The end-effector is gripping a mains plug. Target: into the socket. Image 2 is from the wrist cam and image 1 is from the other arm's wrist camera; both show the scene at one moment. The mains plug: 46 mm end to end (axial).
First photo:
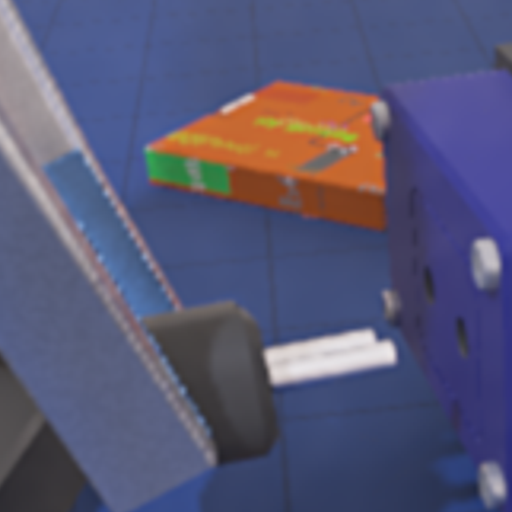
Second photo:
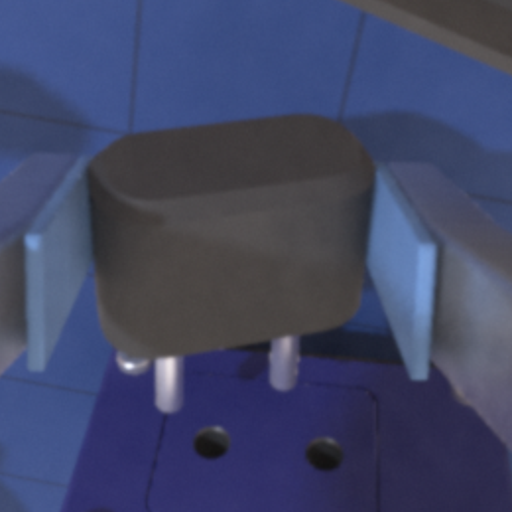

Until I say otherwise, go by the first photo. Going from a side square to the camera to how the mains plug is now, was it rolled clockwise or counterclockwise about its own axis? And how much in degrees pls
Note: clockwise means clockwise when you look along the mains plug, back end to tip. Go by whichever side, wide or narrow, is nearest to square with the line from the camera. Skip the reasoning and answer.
Clockwise, 7°

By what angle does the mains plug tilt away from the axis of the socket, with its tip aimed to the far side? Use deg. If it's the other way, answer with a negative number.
-3

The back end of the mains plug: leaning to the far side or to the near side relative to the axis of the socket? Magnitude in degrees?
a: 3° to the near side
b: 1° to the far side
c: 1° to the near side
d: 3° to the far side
d

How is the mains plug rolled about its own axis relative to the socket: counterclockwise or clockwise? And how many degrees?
Counterclockwise, 22°

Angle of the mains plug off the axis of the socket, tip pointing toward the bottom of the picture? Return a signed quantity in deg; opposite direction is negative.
-1

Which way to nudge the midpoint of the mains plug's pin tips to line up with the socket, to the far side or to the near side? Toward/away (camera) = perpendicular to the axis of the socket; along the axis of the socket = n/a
Far side

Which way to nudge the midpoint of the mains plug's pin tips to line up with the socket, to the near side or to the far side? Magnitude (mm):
Far side, 5 mm

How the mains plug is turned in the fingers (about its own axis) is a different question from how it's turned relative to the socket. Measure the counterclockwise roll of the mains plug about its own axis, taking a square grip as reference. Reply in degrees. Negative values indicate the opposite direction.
15
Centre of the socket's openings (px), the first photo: (445, 310)
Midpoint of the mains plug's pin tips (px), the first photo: (385, 348)
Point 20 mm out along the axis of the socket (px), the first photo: (321, 331)
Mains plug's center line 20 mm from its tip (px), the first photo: (256, 373)
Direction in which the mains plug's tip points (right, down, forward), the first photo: [0.97, -0.19, 0.15]
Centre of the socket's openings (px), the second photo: (267, 448)
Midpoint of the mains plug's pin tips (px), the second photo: (227, 392)
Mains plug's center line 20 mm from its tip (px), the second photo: (229, 299)
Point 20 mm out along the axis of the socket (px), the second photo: (268, 365)
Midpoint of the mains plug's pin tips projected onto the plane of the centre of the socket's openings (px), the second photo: (228, 438)
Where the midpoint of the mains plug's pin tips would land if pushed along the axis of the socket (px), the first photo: (457, 336)
